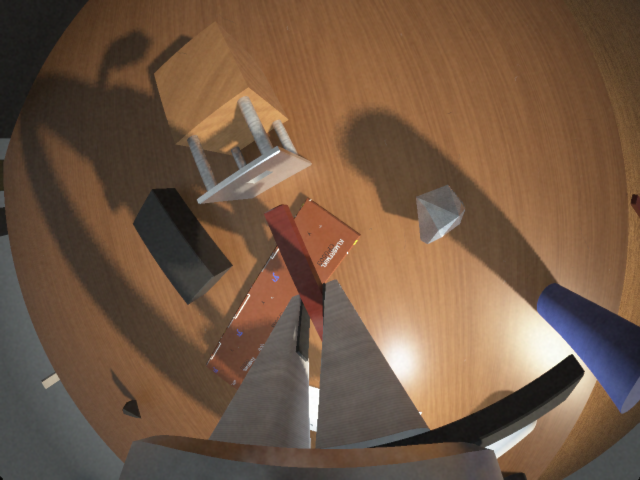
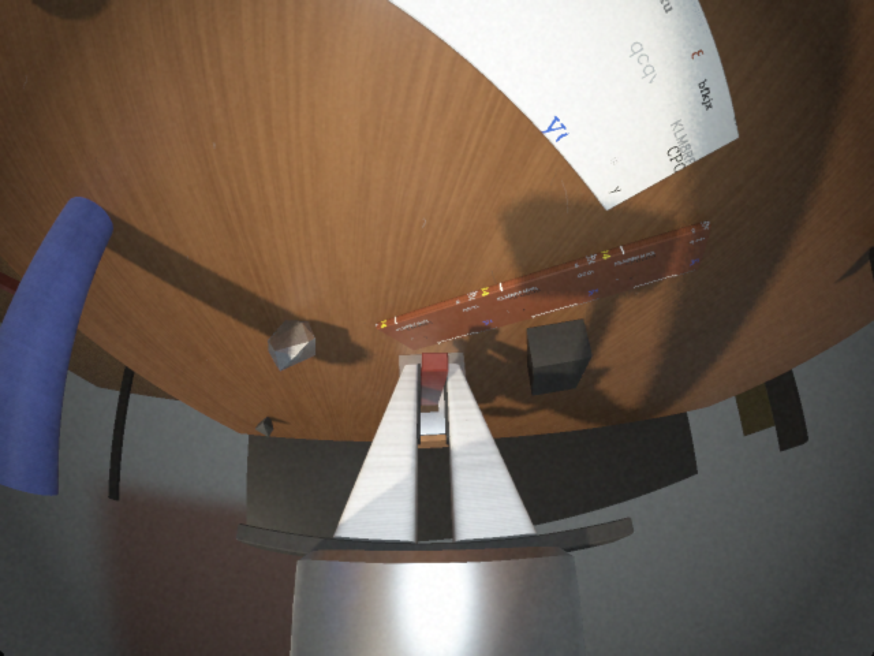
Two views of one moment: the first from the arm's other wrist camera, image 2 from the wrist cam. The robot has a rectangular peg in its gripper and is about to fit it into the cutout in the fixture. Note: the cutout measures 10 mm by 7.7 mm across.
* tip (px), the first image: (275, 208)
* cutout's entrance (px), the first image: (260, 177)
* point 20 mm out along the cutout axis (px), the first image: (281, 220)
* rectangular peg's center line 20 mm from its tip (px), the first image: (294, 253)
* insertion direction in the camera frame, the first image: [-0.44, -0.89, -0.08]
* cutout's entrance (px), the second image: (429, 405)
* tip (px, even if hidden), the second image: (429, 398)
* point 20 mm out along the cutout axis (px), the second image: (429, 396)
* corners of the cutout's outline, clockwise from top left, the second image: (420, 399), (438, 398), (439, 411), (420, 412)
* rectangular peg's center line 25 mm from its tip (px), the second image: (430, 388)
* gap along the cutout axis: 14 mm
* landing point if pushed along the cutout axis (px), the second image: (429, 405)
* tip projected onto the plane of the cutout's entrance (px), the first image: (260, 177)
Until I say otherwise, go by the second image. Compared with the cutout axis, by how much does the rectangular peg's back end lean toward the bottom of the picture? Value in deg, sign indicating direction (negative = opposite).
3
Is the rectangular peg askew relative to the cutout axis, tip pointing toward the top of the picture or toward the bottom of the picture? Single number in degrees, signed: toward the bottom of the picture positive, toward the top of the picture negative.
-3
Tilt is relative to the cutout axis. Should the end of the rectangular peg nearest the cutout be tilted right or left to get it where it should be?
right
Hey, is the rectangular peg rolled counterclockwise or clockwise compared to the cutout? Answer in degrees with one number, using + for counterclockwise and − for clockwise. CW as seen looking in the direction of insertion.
-2
